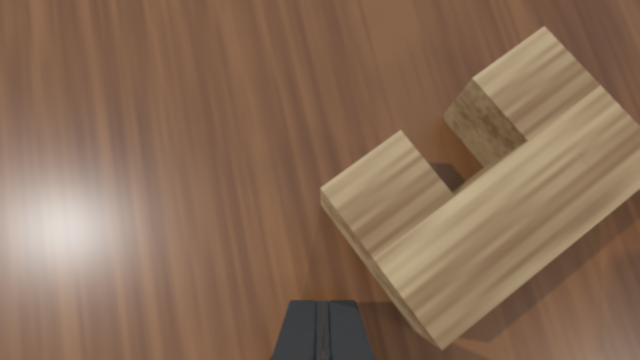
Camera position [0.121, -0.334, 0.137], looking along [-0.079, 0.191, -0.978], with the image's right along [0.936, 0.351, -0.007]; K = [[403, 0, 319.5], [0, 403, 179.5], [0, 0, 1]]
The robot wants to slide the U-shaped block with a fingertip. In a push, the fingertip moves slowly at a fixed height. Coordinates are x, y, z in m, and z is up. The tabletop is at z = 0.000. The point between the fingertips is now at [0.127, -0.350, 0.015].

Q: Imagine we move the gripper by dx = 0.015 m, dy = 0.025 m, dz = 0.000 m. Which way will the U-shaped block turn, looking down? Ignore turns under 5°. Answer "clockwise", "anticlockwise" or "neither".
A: neither

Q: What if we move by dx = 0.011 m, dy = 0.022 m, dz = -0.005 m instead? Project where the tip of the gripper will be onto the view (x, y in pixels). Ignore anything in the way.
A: [380, 267]

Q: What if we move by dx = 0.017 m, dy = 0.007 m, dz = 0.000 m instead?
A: [386, 324]
